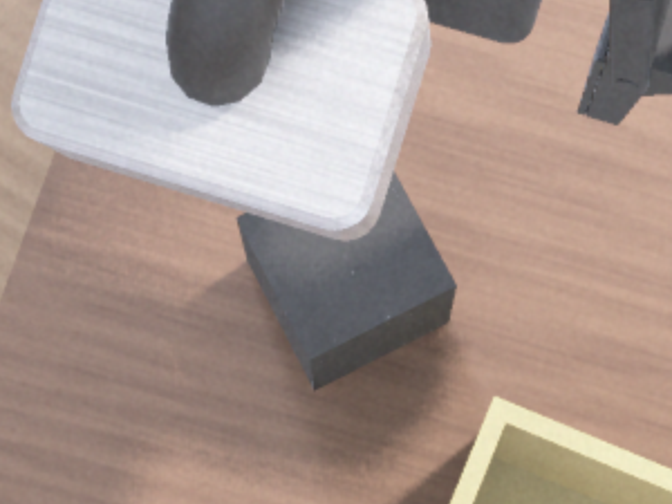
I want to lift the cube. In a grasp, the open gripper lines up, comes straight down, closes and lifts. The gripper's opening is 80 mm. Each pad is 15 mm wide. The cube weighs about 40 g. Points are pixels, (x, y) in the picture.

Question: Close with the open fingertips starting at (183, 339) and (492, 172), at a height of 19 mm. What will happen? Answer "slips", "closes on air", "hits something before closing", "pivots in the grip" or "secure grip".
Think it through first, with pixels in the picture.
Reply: Way in: clear.
The fingers overlap it by 16 mm from their tips.
Width at the pads: 35 mm
Once gripped, the pads press on it head-on.
Weight: about 40 g
Center of mass: (346, 272), 4 mm horizontally from the middle of where it's gripped
The pads can hold that.
Answer: secure grip
